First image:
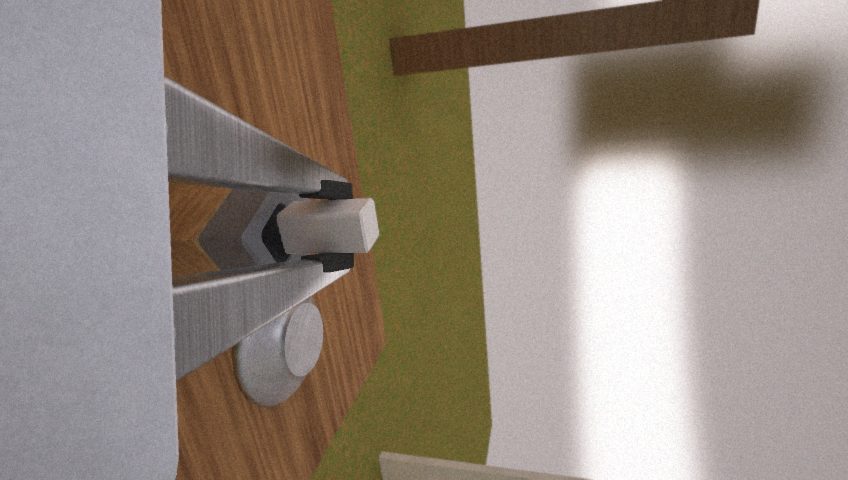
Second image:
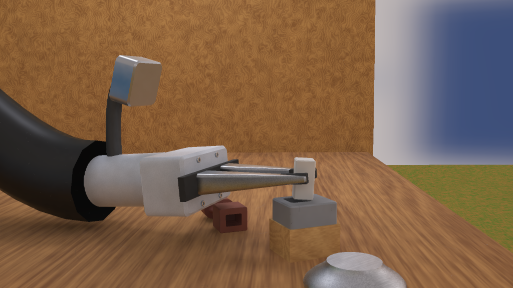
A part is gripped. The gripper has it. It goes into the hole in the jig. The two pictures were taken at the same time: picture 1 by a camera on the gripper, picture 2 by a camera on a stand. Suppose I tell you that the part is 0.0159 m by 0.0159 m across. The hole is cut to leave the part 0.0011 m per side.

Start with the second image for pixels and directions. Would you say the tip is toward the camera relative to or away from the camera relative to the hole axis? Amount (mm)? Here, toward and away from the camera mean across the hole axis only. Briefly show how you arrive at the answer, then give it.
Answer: The second image: tip at [302, 198], hole at [297, 199]
The first image: tip at [289, 227], hole at [282, 235]
Let g be the gap along the axis, d the offset away from the second image's camera, and s the offset to the right in the second image
s ≈ 4.2 mm
In the second image it looks 1.2 mm out along the axis: 0.98 g + 0.22 d = 1.2
In the first image it looks -3.1 mm across the axis (down is positive): -0.95 d - 0.32 s = -3.1
Solving: g = 0.8 mm, d = 1.8 mm
Answer: 1.8 mm away

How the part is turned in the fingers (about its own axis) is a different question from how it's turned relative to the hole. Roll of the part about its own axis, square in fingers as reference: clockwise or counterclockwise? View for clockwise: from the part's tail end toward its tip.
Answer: Counterclockwise

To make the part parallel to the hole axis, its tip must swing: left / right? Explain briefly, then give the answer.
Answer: Tip at [302, 198]
30 mm back along its center line: [304, 161]
If it were straight, that would be at [302, 161]
The difference has a component of 2.6 px right
At about 1.25 px/mm, that's 2.6 / 1.25 = 2.1 mm
Its tail end leans asin(2.1 / 30) = 4° that way, so its tip points left
Answer: Right

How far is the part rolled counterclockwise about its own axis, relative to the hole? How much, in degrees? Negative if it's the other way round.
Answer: -21

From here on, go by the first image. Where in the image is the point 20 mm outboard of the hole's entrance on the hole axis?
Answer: [331, 234]

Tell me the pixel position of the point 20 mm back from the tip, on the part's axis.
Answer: [339, 225]

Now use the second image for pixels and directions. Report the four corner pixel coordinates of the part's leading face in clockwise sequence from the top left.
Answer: [292, 195], [309, 196], [312, 200], [294, 199]

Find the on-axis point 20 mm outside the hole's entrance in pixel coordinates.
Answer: [297, 175]

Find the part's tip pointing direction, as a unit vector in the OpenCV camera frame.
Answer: [-0.06, 0.99, 0.13]

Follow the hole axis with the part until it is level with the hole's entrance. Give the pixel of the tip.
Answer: [302, 199]

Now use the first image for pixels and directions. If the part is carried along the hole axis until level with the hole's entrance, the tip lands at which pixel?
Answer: [287, 227]
